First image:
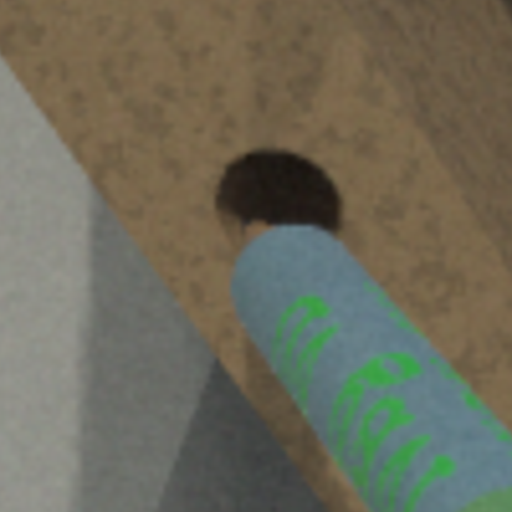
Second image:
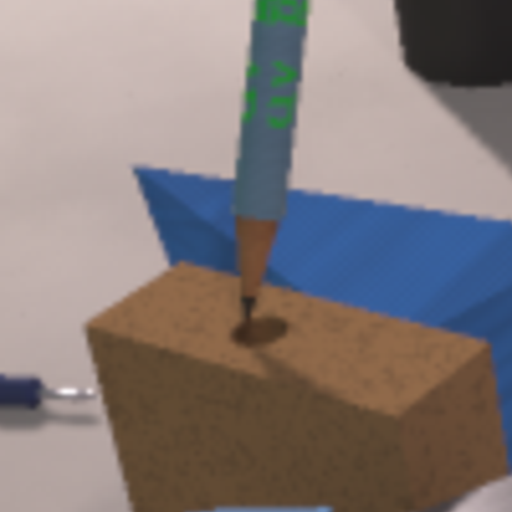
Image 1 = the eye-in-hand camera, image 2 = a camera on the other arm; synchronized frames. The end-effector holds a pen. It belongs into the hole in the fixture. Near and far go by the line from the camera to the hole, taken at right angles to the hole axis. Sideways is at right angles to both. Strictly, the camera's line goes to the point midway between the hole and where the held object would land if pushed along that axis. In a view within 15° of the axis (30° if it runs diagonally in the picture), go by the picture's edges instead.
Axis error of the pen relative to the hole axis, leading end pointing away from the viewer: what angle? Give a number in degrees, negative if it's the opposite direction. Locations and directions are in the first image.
+18

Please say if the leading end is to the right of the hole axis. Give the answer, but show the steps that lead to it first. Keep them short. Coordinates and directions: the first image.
Leading end at (246, 225), hole at (277, 211)
Gap along the axis ≈ 2.3 mm
Pushed straight in, it lands at (252, 212)
Its miss has a component of 23.4 px to the left
Scale that way ≈ 14.11 px/mm
Offset = 23.4 / 14.11 = 1.7 mm
Final answer: no

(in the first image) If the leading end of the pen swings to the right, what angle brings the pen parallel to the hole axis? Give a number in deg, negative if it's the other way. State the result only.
+15

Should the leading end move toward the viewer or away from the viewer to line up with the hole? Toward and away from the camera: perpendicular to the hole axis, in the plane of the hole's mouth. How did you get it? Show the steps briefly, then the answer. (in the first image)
The first image: leading end at (246, 225), hole at (277, 211)
The second image: leading end at (246, 322), hole at (259, 331)
Let g be the gap along the axis, d the offset away from the first image's camera, and s the offset to the right in the first image
s ≈ -1.7 mm
In the first image it looks 1.8 mm out along the axis: 0.43 g + 0.9 d + 0.01 s = 1.8
In the second image it looks 1.8 mm out along the axis: 0.88 g - 0.47 d - 0.09 s = 1.8
Solving: g = 2.4 mm, d = 0.9 mm
Final answer: toward
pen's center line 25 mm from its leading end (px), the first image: (317, 316)
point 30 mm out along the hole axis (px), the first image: (203, 402)
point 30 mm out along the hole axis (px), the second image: (224, 163)
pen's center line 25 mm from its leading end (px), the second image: (263, 168)
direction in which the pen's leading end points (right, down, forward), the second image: [-0.14, 0.97, 0.20]
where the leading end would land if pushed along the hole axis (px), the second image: (248, 335)

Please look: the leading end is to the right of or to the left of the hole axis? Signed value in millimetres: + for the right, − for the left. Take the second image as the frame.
-1.8
